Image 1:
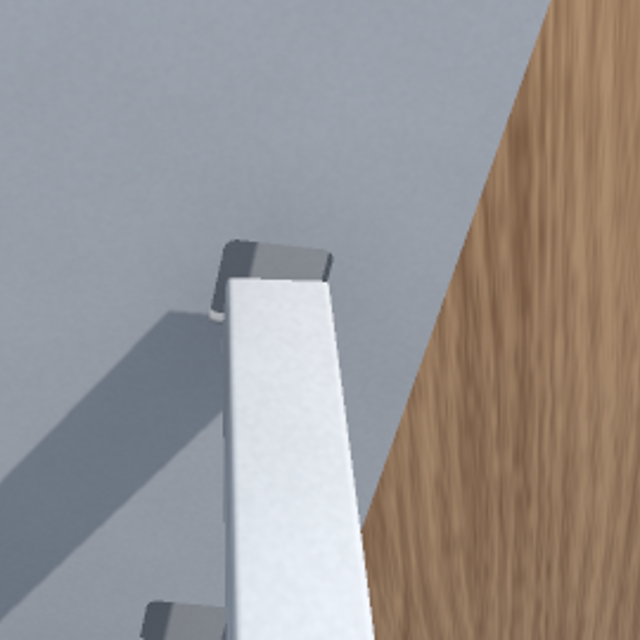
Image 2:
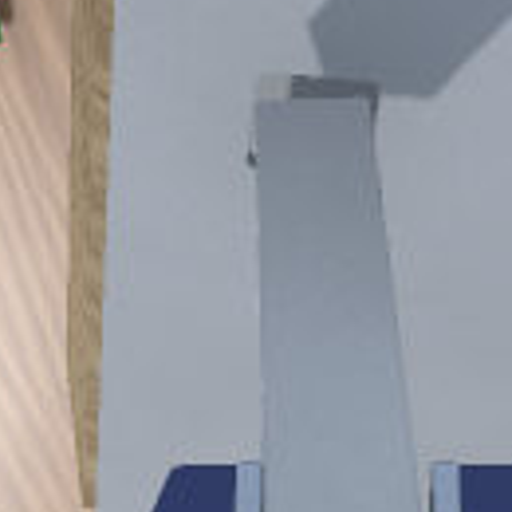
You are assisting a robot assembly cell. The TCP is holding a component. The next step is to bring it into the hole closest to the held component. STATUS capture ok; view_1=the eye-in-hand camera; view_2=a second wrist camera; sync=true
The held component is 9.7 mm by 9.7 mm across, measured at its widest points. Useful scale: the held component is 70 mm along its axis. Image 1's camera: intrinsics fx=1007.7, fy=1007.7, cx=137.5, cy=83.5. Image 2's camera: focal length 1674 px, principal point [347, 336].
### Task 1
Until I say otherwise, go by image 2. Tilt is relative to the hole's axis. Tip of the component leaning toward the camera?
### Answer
No
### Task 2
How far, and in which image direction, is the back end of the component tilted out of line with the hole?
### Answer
3° to the right
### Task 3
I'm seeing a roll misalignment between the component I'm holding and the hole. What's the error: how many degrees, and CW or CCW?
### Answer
8° CCW
